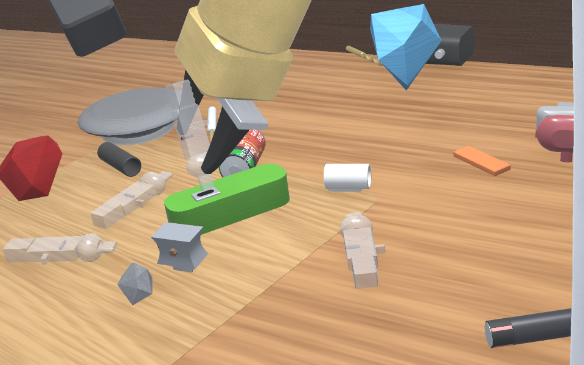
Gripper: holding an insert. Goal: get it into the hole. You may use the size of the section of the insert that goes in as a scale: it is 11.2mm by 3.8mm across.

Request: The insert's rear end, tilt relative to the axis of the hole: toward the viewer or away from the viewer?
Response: Away
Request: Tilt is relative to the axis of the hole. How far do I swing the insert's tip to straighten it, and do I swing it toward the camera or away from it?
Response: 20.4°, away from the camera
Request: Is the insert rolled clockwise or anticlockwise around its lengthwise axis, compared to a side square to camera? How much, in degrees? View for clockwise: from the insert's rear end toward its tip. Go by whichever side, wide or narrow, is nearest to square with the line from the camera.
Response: Unclear from this view: somewhere between 12.0 deg anticlockwise and 42.0 deg anticlockwise. A closer look or another angle would help.
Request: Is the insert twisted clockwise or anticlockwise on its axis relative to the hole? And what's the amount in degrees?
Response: Unclear from this view: probably between 2.0 deg clockwise and 28.0 deg anticlockwise. I'd look again from closer, or from another side.
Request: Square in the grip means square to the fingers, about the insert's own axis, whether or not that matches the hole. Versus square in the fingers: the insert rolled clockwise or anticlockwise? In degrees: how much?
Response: Hard to tell from this view: somewhere between 3.0 deg anticlockwise and 32.0 deg anticlockwise. A closer look or another angle would help.
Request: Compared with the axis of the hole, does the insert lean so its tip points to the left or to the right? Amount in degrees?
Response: Right, 5.7 deg
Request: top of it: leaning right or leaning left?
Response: left
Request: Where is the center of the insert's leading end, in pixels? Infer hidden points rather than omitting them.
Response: [208, 188]
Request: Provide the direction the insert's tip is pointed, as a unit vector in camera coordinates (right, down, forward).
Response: [0.27, 0.95, 0.14]
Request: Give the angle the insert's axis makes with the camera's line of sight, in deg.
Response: 83.2 deg
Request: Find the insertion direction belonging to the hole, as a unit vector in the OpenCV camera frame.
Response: [0.12, 0.88, 0.47]
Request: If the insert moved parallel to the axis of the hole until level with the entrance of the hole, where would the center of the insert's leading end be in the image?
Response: [208, 191]
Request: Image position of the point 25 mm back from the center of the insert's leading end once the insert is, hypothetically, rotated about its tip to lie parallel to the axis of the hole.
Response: [202, 157]
